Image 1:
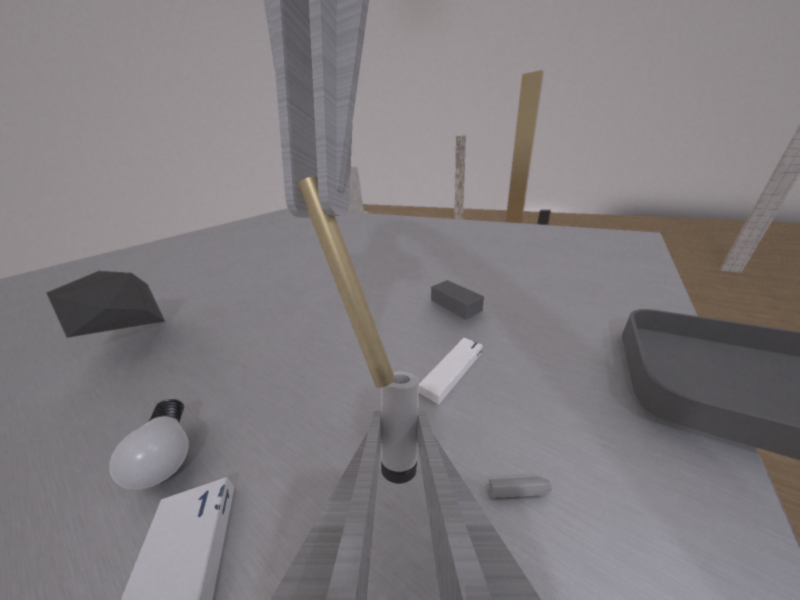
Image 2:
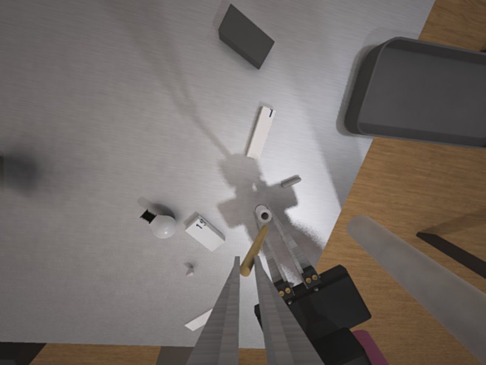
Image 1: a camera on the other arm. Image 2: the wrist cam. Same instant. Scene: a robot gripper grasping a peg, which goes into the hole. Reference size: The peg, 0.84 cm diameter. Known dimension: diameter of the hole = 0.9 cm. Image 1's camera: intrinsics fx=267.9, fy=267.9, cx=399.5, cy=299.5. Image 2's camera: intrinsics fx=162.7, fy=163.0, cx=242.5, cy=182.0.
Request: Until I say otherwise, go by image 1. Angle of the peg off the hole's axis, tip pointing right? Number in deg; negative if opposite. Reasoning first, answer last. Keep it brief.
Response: Tip at [385, 381]
50 mm back along its center line: [338, 259]
If it were straight, that would be at [385, 252]
The difference has a component of 47.3 px left
At about 2.75 px/mm, that's 47.3 / 2.75 = 17.2 mm
Its rear end leans asin(17.2 / 50) = 20° that way, so its tip points right
So: 20
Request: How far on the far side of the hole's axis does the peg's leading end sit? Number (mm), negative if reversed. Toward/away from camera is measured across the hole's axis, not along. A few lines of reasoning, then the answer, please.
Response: Image 1: tip at [385, 381], hole at [400, 379]
Image 2: tip at [265, 228], hole at [264, 216]
Let g be the gap along the axis, d the offset away from image 1's camera, and s the offset to the right in image 1
s ≈ -6.1 mm
In image 1 it looks -1.1 mm out along the axis: 0.9 g + 0.43 d + 0.01 s = -1.1
In image 2 it looks 11.2 mm out along the axis: 0.23 g - 0.96 d + 0.17 s = 11.2
Solving: g = 4.4 mm, d = -11.7 mm
So: -11.7
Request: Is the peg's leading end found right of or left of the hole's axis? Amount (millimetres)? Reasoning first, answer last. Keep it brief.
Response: Tip at [385, 381], hole at [400, 379]
Gap along the axis ≈ 4.4 mm
Pushed straight in, it lands at [385, 392]
Its miss has a component of 14.7 px left
Scale that way ≈ 2.41 px/mm
Offset = 14.7 / 2.41 = 6.1 mm
So: Left, 6.1 mm
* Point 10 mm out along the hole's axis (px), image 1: [400, 357]
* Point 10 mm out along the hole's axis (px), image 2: [266, 217]
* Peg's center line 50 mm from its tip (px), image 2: [254, 250]
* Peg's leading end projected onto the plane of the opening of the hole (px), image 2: [264, 227]
